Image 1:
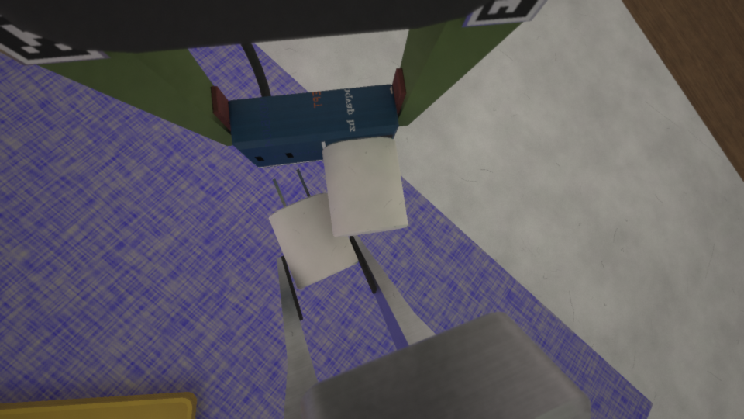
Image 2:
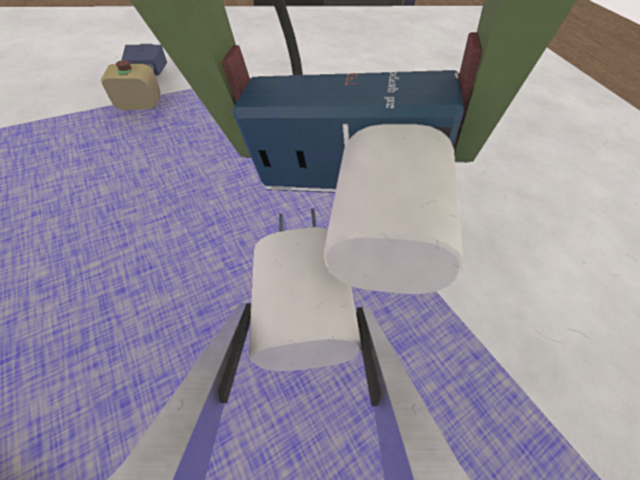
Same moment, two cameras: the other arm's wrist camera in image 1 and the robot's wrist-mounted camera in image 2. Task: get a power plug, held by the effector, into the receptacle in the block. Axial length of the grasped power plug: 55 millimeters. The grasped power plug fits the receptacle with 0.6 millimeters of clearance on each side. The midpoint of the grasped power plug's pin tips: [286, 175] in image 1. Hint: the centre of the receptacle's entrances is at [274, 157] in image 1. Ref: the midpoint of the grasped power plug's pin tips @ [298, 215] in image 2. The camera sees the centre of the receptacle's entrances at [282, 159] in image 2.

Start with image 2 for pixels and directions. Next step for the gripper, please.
Tilt the power plug's back end 14° to the left and 8° away from the viewer, pivoting on its leading end. Shift the power plug 11.2 mm to the left and 24.9 mm toward the viewer. Then guide it straight in.
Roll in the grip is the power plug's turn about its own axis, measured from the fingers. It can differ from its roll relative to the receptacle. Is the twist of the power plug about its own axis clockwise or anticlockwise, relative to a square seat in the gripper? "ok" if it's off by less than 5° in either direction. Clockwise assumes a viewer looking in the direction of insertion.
Anticlockwise
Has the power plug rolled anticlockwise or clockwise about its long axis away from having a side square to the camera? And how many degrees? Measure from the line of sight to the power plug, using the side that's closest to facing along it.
Anticlockwise, 9°
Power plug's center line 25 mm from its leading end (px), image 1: [305, 219]
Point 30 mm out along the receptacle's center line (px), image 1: [282, 225]
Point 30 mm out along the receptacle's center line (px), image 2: [256, 232]
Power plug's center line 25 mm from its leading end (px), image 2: [301, 268]
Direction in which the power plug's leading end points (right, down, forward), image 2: [-0.10, -0.79, 0.60]
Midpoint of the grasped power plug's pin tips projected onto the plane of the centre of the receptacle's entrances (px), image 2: [299, 211]
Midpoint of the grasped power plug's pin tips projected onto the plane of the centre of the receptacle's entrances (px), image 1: [286, 171]
